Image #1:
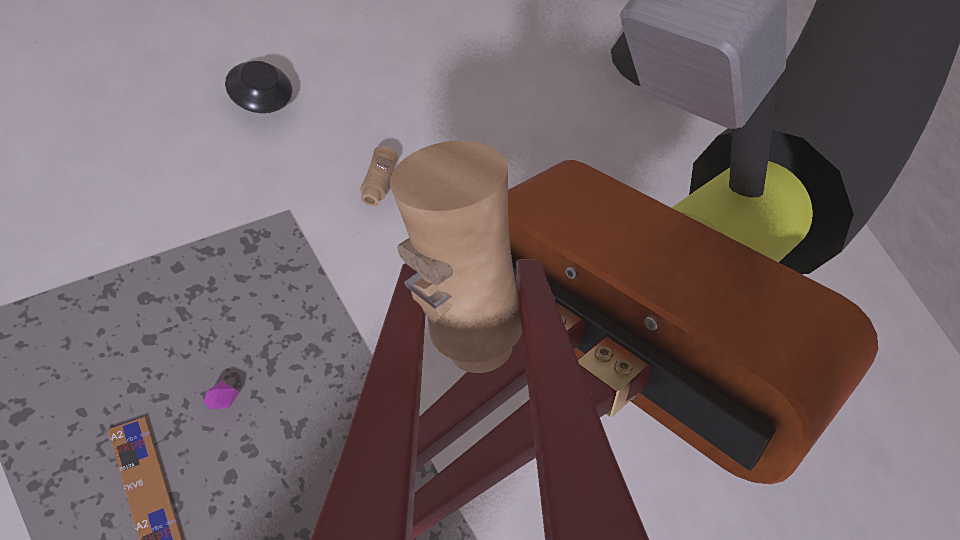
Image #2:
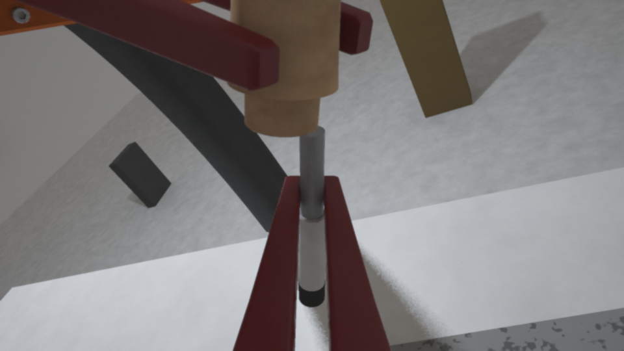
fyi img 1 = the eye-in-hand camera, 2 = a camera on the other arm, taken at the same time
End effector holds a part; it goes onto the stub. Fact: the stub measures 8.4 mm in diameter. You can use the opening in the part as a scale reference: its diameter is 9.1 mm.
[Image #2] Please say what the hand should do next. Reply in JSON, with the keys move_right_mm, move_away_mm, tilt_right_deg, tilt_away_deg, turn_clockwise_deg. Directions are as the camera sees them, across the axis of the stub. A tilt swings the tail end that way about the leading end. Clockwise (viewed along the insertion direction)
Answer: {"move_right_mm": 7.8, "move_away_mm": 39.0, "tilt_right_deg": -4, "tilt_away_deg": -5, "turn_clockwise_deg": 0}
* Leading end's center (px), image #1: x=480, y=348
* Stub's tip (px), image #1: x=347, y=477
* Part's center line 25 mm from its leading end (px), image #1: x=467, y=275
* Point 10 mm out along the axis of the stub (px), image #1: x=340, y=456
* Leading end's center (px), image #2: x=281, y=123
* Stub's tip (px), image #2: x=312, y=130
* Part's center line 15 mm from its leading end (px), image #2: x=284, y=51
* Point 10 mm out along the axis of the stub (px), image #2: x=312, y=101
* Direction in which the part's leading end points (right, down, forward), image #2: [-0.07, 0.88, 0.47]
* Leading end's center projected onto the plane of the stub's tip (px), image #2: x=284, y=204
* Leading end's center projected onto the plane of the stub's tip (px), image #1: x=481, y=399
